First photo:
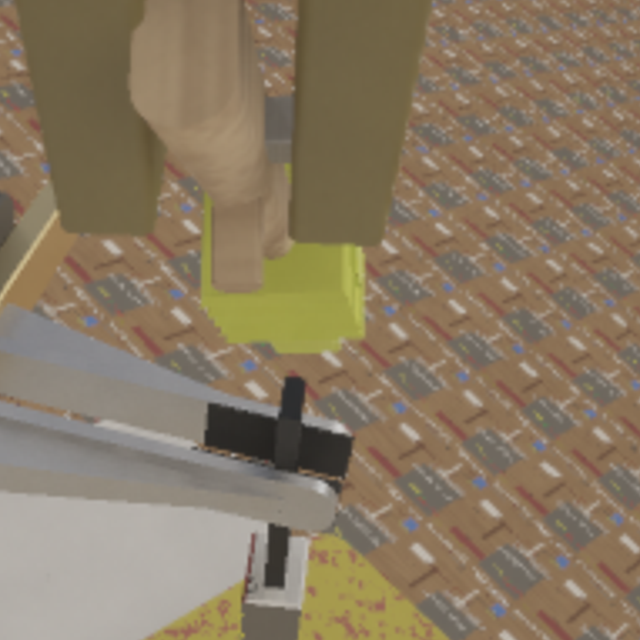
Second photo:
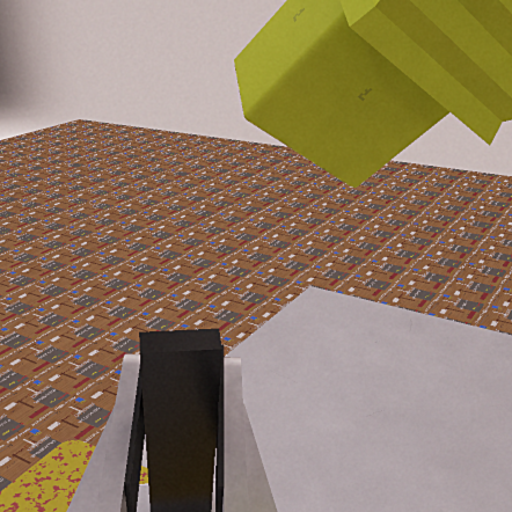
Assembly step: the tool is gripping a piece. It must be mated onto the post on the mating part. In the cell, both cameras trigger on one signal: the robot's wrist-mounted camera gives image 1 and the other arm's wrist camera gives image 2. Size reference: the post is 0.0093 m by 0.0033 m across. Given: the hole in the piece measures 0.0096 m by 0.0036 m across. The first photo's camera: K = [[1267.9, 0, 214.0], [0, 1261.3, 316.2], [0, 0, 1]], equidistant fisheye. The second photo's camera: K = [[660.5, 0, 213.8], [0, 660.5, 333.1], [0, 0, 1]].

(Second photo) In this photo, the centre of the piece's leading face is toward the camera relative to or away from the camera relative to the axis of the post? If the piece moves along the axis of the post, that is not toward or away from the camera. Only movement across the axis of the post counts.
Away
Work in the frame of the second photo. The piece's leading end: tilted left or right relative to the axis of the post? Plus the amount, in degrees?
37° left
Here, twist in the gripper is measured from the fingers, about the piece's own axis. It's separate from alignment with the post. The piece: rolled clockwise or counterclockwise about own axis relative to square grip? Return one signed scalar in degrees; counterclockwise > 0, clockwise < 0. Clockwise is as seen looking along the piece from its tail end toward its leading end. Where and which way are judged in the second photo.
2
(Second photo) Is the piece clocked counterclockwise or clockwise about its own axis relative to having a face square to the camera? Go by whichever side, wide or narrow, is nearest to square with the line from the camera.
Counterclockwise
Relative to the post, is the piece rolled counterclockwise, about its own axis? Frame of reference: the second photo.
Yes
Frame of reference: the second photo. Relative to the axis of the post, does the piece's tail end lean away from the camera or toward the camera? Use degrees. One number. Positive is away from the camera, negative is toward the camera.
-4
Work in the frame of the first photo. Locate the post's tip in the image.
[292, 397]
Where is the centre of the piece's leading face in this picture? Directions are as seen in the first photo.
[308, 299]
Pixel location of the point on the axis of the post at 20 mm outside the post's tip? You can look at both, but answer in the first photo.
[302, 286]
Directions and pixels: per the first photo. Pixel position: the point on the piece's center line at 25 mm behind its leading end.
[276, 230]
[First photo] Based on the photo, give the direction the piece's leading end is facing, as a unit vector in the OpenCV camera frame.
[0.20, 0.28, 0.94]
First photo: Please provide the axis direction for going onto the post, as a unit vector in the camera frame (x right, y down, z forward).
[-0.03, 0.79, 0.61]
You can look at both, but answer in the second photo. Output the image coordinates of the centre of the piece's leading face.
[295, 127]
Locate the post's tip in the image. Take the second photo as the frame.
[180, 340]
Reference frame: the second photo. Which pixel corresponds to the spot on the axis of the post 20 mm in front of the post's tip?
[180, 192]
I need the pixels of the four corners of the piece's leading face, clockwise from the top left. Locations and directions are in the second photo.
[231, 58], [338, 133], [355, 191], [242, 119]
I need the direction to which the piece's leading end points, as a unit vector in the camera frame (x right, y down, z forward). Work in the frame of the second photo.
[-0.63, 0.48, 0.61]
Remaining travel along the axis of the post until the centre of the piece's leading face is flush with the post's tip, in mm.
25.7 mm
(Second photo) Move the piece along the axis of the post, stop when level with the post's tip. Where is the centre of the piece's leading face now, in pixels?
[268, 328]
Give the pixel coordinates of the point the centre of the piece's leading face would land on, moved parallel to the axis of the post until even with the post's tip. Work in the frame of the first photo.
[294, 447]
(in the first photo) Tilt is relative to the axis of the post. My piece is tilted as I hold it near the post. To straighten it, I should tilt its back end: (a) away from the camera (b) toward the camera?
a
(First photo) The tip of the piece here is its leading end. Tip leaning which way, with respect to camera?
Away from the camera.
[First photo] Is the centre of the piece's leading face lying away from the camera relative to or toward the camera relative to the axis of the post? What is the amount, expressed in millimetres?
10.4 mm toward
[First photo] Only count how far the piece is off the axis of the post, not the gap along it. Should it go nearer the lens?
No
